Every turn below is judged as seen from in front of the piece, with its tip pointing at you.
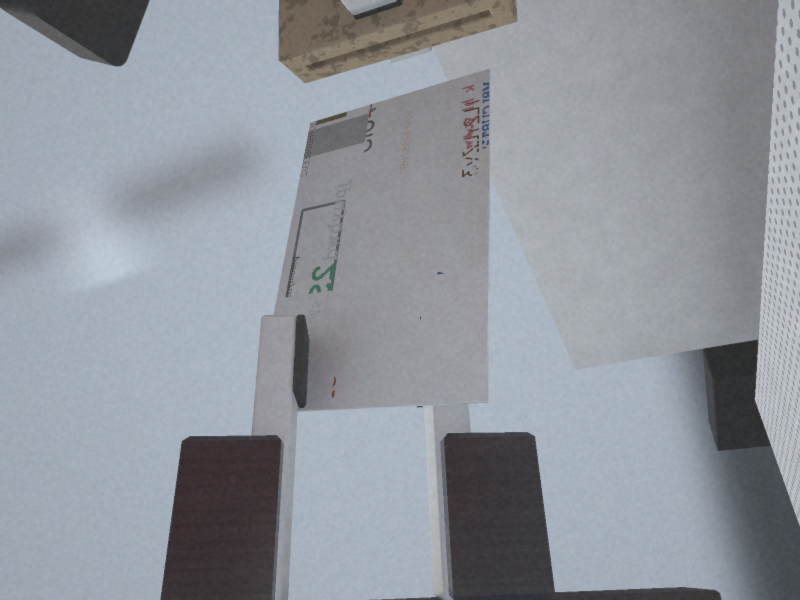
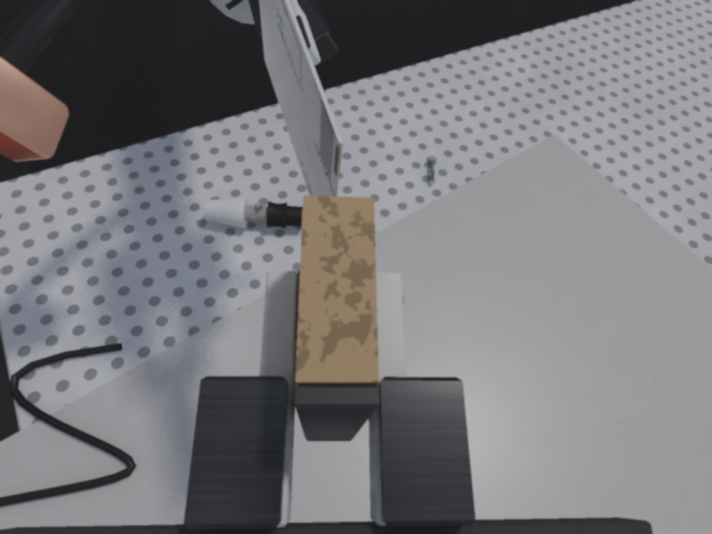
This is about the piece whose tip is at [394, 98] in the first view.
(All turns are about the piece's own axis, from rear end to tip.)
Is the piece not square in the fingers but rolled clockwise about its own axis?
yes
